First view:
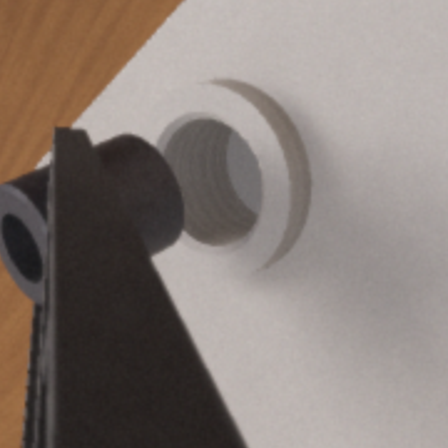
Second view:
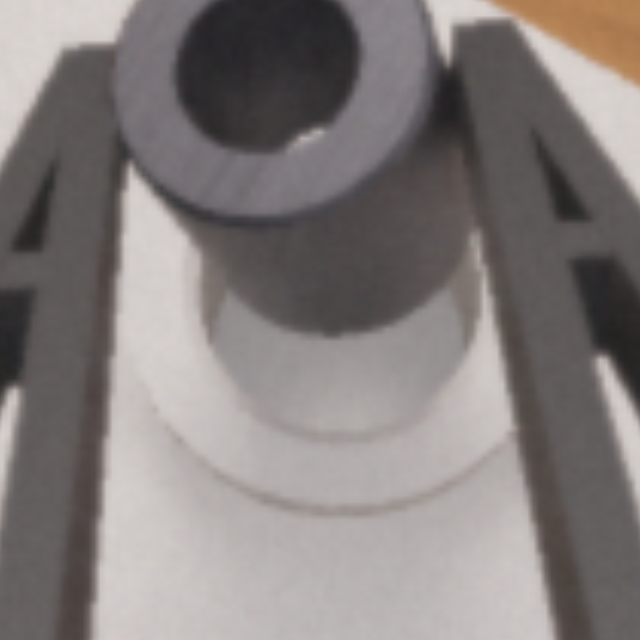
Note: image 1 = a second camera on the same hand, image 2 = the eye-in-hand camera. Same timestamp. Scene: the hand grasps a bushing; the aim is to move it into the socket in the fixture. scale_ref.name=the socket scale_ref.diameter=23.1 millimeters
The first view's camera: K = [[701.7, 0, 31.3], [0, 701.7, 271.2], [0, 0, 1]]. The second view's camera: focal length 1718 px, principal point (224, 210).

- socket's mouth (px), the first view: (203, 185)
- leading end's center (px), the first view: (141, 192)
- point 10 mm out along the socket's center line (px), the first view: (163, 197)
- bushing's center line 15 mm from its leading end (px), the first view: (69, 226)
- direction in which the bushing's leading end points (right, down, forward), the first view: [0.83, -0.40, 0.39]
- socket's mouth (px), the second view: (339, 285)
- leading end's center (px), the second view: (338, 200)
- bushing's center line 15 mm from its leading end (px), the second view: (297, 122)
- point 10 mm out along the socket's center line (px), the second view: (340, 248)
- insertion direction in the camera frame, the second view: [0.06, 0.32, 0.95]
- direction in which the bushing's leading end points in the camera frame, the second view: [0.24, 0.34, 0.91]
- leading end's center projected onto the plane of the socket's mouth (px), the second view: (337, 250)
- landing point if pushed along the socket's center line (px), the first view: (190, 178)

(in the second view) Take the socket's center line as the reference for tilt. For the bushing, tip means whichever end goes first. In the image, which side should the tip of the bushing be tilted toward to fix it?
Left

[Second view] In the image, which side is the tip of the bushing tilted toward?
Right

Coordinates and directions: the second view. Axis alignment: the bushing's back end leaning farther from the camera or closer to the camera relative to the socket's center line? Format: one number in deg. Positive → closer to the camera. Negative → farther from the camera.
-1

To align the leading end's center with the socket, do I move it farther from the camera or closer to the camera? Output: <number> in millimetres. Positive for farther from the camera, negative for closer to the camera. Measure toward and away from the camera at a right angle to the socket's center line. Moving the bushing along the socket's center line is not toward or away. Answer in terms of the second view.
-3

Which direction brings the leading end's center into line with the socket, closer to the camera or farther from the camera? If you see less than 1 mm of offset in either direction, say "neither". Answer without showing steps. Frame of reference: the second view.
closer

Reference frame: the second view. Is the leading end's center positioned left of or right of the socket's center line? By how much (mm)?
0 mm

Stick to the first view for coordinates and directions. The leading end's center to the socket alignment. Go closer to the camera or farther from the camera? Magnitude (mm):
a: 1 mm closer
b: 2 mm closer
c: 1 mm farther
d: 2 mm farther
b
